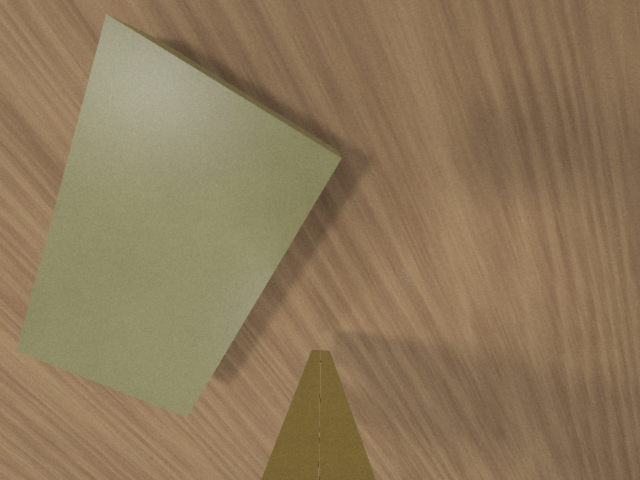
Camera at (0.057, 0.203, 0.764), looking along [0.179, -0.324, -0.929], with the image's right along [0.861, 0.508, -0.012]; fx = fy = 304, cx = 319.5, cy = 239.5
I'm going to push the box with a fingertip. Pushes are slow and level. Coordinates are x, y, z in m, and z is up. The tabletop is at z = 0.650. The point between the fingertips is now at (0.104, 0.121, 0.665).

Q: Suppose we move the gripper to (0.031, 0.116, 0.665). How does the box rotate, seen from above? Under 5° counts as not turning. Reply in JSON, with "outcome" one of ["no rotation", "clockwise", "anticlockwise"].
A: {"outcome": "clockwise"}

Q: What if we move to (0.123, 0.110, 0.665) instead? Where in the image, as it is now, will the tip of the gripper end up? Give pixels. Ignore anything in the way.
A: (344, 398)
